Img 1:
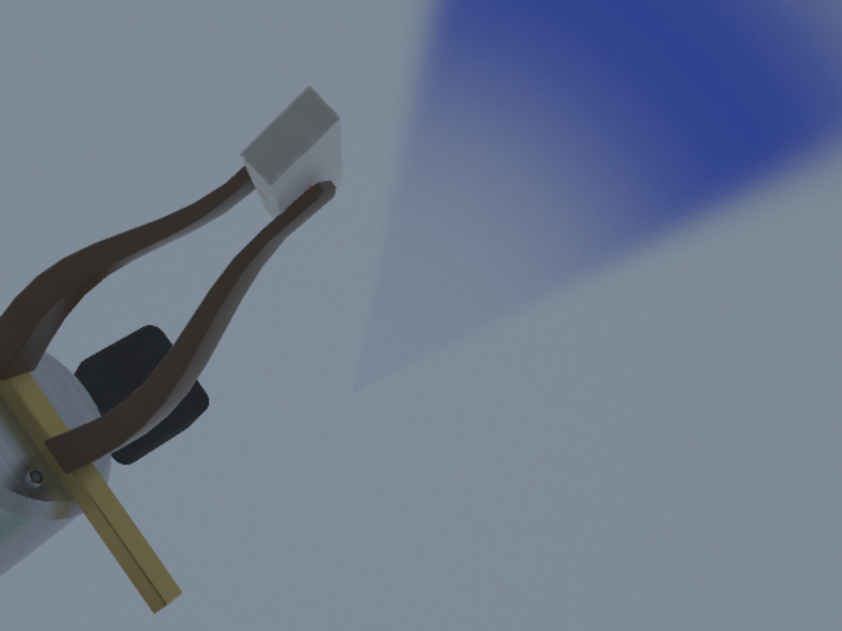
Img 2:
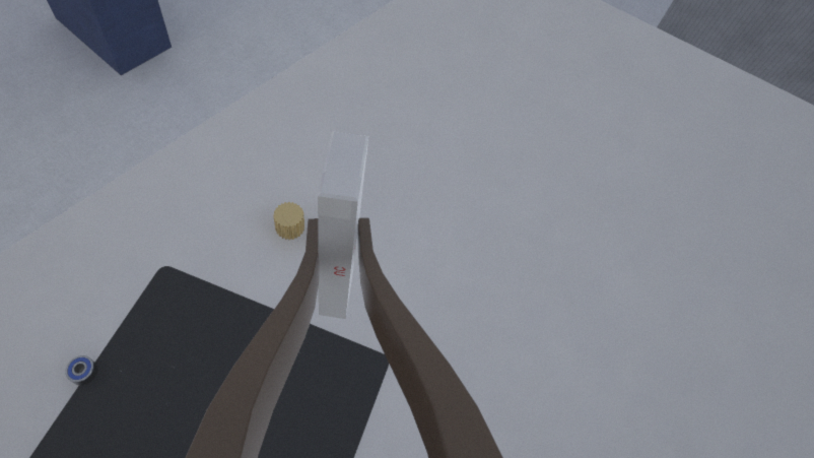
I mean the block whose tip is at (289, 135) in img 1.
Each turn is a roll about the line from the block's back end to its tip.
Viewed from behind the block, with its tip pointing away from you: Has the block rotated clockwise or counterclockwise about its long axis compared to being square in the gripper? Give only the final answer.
Clockwise
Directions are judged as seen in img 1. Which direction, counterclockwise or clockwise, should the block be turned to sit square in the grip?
Clockwise
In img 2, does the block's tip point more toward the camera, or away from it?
Away
